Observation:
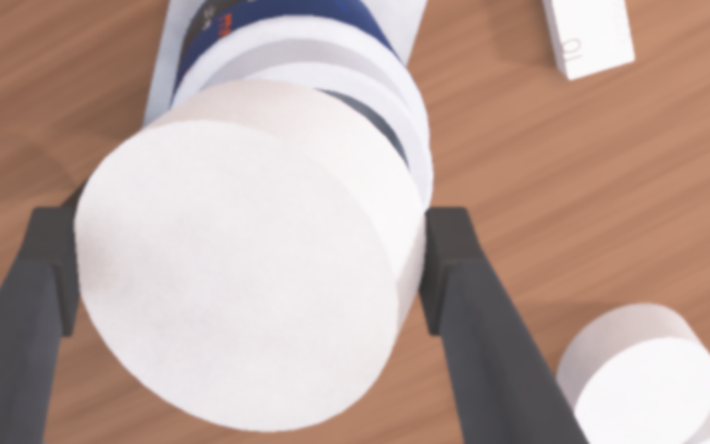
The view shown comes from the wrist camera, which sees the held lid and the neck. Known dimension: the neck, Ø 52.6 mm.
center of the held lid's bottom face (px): x=273, y=228
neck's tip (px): x=305, y=189
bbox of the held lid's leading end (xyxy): [135, 78, 426, 359]
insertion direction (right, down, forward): [0.00, -0.43, 0.90]
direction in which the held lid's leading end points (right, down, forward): [0.37, -0.39, 0.84]
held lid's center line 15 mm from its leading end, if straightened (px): x=277, y=268
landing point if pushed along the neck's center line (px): x=269, y=187
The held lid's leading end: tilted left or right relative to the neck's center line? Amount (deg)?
22 degrees right
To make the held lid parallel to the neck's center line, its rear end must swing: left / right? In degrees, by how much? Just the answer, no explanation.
22 degrees right
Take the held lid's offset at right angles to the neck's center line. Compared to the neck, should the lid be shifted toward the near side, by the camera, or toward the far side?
Toward the far side, 1.4 mm.
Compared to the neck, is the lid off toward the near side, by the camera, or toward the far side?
Toward the near side, 1.4 mm.
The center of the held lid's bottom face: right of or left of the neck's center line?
left
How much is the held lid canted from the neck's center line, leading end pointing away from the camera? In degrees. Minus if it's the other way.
4
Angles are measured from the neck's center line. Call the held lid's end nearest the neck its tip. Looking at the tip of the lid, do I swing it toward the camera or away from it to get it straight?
Toward
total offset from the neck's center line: 7.2 mm
